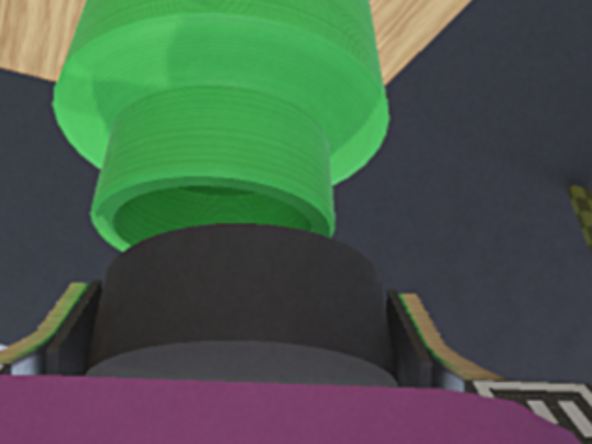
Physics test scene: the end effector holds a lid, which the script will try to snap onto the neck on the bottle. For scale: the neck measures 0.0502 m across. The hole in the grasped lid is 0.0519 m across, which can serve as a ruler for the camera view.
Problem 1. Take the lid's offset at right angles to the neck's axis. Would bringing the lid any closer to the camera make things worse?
No
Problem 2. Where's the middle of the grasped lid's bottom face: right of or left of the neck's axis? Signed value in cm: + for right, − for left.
+0.69
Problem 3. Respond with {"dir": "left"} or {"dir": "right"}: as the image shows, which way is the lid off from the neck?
{"dir": "right"}
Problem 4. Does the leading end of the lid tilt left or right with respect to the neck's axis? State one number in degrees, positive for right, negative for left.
-0.7
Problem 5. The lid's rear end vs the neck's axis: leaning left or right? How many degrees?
right, 0.7°
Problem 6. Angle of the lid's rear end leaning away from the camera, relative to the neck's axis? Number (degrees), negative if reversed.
-5.2
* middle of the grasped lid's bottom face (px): (243,290)
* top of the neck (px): (213,232)
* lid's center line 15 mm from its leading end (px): (241,375)
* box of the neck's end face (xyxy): [95, 176, 329, 272]
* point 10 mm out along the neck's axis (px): (208,282)
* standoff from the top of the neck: 0.97 cm
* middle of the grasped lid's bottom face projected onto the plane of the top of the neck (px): (245,243)
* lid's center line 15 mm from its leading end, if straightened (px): (239,377)
